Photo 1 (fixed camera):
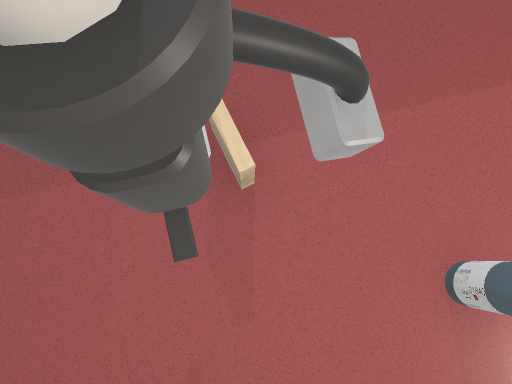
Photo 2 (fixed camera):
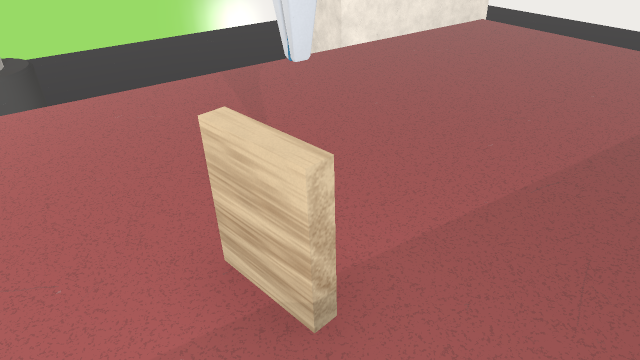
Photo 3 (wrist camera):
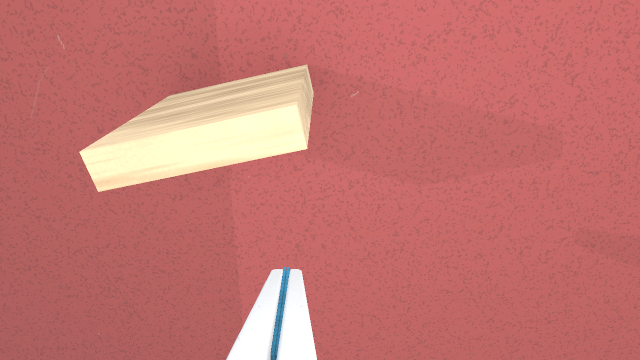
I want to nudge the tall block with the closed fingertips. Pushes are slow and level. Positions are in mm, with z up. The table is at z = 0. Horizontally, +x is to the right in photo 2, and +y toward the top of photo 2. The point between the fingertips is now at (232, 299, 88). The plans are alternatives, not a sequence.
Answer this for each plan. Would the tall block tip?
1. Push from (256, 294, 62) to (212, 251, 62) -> Yes
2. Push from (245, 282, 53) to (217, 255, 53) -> Yes
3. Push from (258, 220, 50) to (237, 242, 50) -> No
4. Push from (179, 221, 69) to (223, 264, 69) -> Yes
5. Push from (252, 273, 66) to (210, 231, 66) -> Yes
